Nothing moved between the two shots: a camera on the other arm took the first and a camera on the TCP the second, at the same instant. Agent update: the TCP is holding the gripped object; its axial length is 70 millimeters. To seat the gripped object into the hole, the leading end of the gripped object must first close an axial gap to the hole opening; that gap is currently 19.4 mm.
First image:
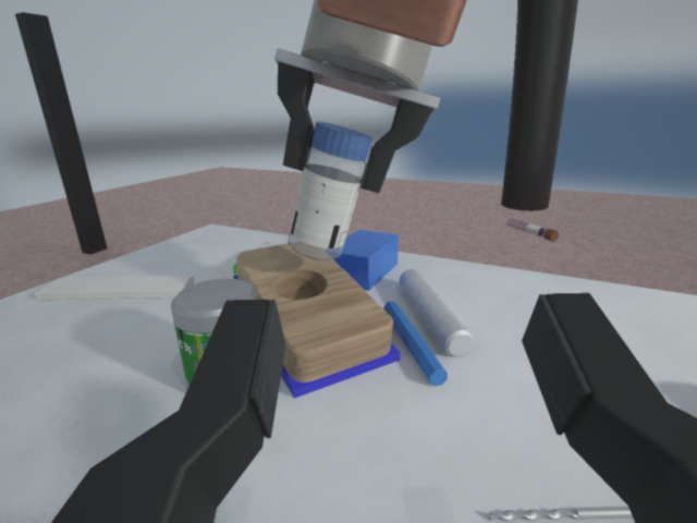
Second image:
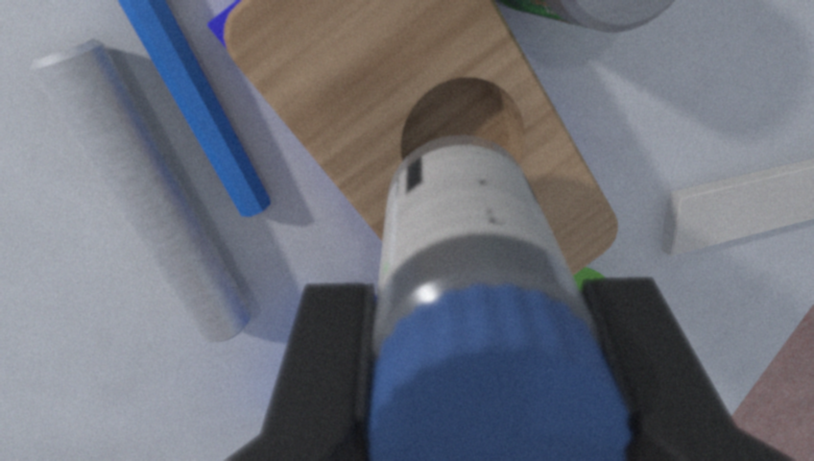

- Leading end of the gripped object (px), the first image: (314,249)
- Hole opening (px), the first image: (299,283)
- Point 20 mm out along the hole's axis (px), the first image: (298,253)
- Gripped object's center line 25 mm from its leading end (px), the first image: (324,209)
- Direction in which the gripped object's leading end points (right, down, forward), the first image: [-0.27, 0.89, 0.37]
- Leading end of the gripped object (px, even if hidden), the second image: (457,199)
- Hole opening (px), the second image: (464,143)
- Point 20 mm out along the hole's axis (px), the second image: (490,162)
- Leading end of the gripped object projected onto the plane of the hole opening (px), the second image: (436,176)
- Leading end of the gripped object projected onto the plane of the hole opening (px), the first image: (314,277)

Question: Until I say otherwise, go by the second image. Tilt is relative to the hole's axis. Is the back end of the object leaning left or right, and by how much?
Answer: Left, 12°

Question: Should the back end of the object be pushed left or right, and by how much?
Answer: Right, 12°

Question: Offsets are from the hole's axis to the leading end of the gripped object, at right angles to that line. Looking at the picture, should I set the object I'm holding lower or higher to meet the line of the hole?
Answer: higher

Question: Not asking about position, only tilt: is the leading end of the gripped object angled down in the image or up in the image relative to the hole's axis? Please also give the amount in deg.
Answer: 6° up

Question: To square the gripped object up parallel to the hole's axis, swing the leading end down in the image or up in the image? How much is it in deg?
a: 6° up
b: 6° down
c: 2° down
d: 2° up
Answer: b
